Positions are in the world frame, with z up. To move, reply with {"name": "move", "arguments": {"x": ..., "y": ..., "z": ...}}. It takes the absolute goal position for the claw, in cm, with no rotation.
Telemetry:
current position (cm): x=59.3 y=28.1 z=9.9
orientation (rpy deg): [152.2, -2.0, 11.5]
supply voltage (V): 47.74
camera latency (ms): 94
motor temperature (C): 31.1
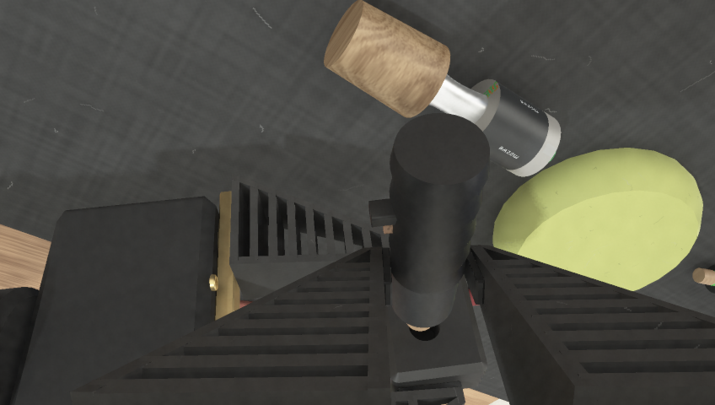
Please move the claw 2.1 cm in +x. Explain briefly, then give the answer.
Now at x=59.3 y=28.1 z=9.9
Move by x=2.1 y=0.0 z=0.0
x: 59.3 + 2.1 = 61.4
y: 28.1 + 0.0 = 28.1
z: 9.9 + 0.0 = 9.9
=> {"name": "move", "arguments": {"x": 61.4, "y": 28.1, "z": 9.9}}
